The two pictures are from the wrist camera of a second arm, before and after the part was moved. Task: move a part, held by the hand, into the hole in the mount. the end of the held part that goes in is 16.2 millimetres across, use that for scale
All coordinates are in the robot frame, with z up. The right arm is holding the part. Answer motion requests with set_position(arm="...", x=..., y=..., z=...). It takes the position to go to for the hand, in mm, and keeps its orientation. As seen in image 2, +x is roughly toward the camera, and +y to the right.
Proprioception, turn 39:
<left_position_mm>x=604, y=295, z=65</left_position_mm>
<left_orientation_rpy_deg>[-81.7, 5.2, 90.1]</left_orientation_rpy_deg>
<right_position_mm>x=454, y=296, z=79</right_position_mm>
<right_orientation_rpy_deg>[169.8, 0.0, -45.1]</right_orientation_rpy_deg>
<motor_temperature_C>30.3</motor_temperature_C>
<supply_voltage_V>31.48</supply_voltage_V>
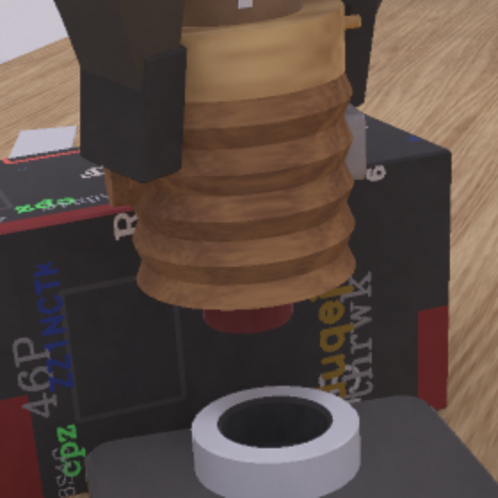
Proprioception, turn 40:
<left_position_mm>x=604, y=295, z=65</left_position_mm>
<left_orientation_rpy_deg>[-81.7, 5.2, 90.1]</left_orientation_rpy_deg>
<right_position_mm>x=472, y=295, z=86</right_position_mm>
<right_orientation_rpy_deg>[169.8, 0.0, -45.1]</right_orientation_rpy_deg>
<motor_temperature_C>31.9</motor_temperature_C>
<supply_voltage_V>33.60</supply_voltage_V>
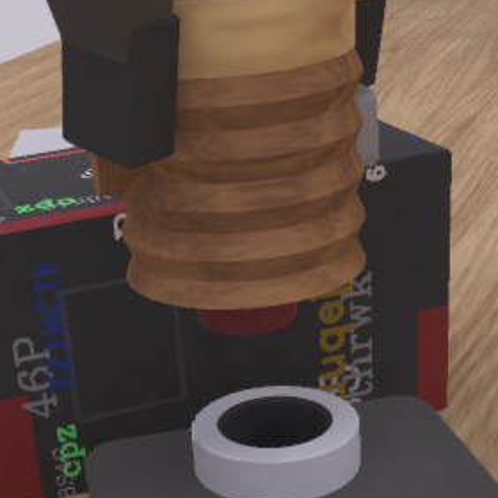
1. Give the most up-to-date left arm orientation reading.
[-81.7, 5.2, 90.1]
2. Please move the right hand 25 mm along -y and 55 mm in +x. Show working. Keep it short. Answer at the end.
Now at x=472, y=295, z=86
Move by x=55, y=-25, z=0
x: 472 + 55 = 527
y: 295 - 25 = 270
z: 86 + 0 = 86
Answer: set_position(arm="right", x=527, y=270, z=86)
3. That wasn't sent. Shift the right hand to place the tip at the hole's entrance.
set_position(arm="right", x=468, y=299, z=65)
